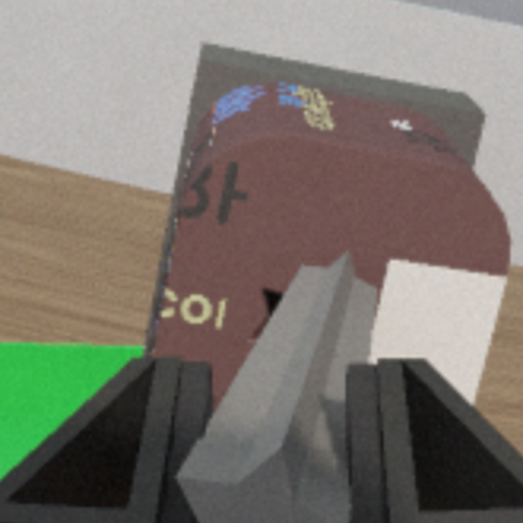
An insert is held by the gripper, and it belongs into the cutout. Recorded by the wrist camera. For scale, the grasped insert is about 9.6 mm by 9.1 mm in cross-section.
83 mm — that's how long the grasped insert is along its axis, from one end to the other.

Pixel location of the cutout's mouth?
(294, 321)

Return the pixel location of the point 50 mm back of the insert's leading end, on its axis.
(302, 387)

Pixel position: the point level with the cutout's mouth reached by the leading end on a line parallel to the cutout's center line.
(335, 285)

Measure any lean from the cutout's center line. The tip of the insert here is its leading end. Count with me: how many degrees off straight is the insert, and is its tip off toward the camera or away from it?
12.5 degrees, away from the camera.

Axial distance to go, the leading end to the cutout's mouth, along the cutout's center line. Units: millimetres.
1.3 mm

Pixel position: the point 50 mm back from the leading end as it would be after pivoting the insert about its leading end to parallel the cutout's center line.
(386, 496)

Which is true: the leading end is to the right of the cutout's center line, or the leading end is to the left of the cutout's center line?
right

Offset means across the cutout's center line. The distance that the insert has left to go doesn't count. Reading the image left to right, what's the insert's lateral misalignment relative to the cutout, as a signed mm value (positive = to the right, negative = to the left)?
+5.7 mm

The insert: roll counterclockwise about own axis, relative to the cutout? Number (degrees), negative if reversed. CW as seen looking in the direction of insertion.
+12.3

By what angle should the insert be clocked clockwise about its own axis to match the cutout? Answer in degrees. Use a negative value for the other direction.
+12.3

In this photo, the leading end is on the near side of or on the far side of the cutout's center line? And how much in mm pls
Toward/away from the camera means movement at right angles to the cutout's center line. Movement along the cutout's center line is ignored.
near side, 3.7 mm

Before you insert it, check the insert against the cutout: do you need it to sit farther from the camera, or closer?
Farther

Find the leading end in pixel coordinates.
(336, 289)

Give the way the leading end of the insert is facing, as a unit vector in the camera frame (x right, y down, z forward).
[0.07, 0.10, 0.99]

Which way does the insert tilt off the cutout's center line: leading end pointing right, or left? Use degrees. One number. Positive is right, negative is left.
+5.7

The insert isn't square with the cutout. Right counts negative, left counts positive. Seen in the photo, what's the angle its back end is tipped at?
5.7°

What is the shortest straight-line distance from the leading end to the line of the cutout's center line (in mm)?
6.8 mm

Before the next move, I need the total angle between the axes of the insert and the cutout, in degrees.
13.7°
